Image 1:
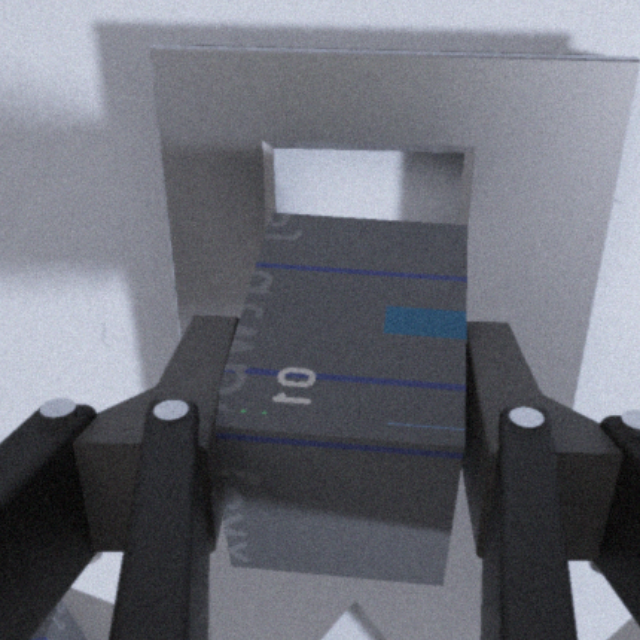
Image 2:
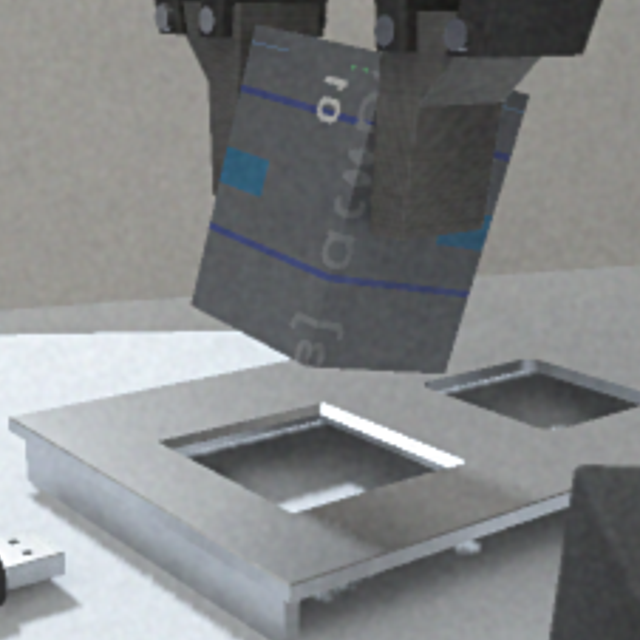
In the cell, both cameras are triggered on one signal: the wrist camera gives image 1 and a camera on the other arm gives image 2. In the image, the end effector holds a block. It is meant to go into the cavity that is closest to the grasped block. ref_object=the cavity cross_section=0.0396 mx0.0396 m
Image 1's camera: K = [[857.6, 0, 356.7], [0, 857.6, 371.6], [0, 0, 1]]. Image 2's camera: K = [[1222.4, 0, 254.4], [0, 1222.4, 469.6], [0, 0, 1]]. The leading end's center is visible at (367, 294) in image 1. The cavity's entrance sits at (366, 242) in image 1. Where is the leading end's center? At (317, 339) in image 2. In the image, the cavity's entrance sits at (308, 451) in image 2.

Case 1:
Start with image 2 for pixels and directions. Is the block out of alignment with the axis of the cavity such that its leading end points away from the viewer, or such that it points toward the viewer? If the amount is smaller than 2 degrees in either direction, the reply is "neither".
toward
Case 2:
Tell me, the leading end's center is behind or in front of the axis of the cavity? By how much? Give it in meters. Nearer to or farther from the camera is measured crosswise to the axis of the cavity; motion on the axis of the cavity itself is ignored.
0.0007 m behind
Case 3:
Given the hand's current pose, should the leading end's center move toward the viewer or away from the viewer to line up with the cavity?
toward
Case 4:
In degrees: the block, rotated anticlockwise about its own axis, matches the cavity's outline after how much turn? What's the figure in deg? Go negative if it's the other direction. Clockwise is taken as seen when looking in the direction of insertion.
0
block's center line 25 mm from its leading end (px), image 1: (354, 384)
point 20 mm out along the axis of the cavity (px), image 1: (367, 283)
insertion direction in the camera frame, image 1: [0.00, -0.54, 0.84]
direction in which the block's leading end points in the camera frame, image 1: [0.10, -0.70, 0.71]
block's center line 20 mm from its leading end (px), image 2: (344, 238)
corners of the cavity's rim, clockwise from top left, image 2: (170, 442), (320, 406), (451, 460), (294, 506)
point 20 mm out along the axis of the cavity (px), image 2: (312, 354)
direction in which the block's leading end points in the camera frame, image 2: [-0.24, 0.92, 0.31]
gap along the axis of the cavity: 0.0227 m
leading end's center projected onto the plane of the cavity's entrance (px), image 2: (312, 450)
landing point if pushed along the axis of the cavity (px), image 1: (366, 246)
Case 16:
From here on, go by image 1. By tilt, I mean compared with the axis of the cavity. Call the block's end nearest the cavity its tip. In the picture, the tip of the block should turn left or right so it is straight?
left
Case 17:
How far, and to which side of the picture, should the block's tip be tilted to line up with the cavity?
6° to the left
